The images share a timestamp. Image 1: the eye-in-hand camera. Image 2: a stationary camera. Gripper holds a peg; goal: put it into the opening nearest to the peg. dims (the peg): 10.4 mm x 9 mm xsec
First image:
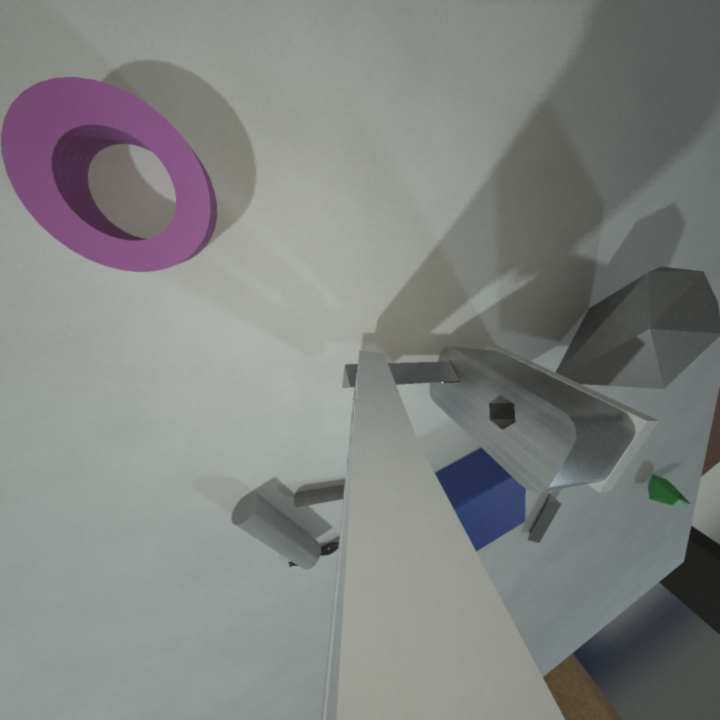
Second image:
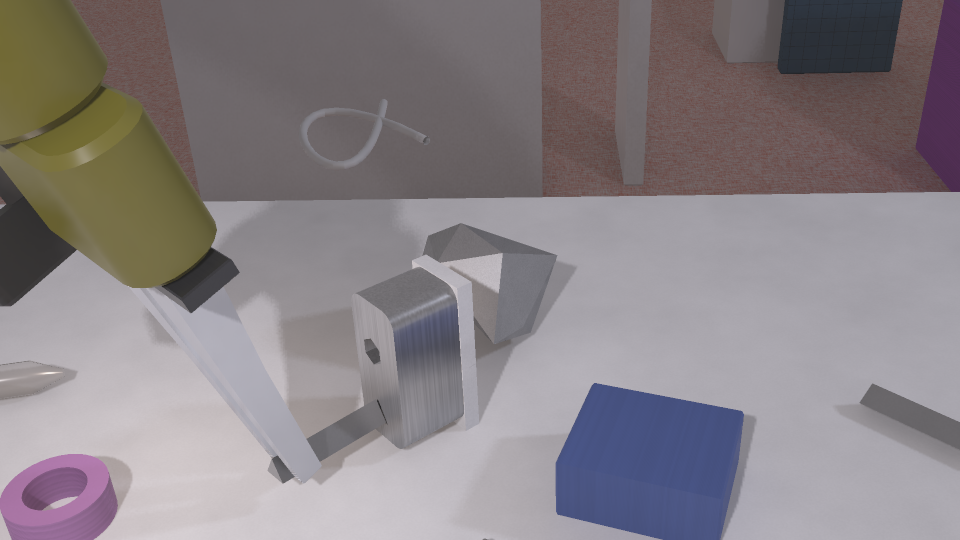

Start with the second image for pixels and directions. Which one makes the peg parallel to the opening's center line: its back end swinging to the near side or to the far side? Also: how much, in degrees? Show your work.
If it were straight, the peg would be seen about 67° from end-on
It's seen about 63° from end-on
Its back end leans 67 - 63 = 4° to the near side, so its tip points to the far side
=> 4° to the far side

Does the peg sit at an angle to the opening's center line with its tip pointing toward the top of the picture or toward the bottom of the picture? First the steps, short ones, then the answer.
Tip at (377, 411)
30 mm back along its center line: (316, 446)
If it were straight, that would be at (312, 443)
The difference has a component of 4.2 px toward the bottom of the picture
At about 2.62 px/mm, that's 4.2 / 2.62 = 1.6 mm
Its back end leans asin(1.6 / 30) = 3° that way, so its tip points toward the top of the picture
=> up

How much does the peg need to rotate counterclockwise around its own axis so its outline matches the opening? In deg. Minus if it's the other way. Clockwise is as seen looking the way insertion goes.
0
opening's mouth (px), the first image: (450, 375)
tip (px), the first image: (451, 374)
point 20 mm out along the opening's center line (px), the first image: (412, 373)
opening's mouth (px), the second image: (379, 412)
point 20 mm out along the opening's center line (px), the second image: (336, 434)
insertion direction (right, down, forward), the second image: [0.78, -0.34, 0.53]
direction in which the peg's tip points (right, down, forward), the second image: [0.72, -0.37, 0.59]
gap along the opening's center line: 0.6 mm
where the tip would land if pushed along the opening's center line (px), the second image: (378, 410)
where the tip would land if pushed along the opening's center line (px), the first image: (452, 374)
